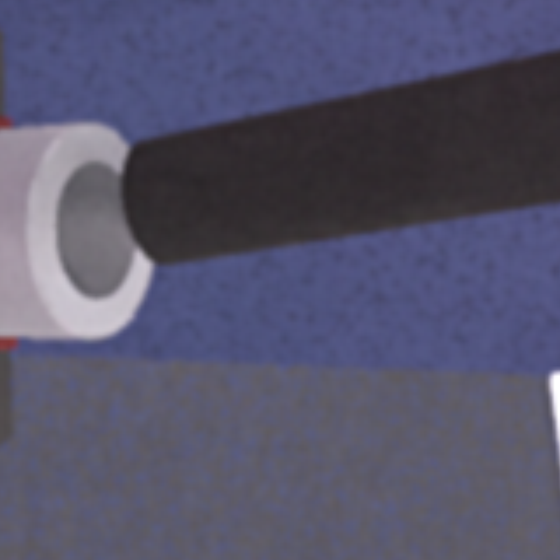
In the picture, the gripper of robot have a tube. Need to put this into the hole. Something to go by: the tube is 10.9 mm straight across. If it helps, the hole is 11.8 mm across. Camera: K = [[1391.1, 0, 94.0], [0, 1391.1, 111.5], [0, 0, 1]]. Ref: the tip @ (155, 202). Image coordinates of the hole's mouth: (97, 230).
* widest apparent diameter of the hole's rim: 139 px
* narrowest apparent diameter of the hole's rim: 82 px
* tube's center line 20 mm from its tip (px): (379, 160)
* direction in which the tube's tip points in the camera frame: [-0.84, 0.20, 0.51]
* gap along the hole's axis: 4.6 mm
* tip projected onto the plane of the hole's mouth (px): (110, 204)
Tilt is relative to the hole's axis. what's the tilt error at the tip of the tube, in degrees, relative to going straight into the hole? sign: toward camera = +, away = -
+5°
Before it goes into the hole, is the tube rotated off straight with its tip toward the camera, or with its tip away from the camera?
It's rotated with its tip toward the camera.
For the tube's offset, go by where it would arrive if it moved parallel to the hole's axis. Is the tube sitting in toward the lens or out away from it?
out
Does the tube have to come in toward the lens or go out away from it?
in
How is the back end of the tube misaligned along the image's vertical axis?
Tilted up
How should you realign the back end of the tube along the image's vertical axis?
Tilt it down
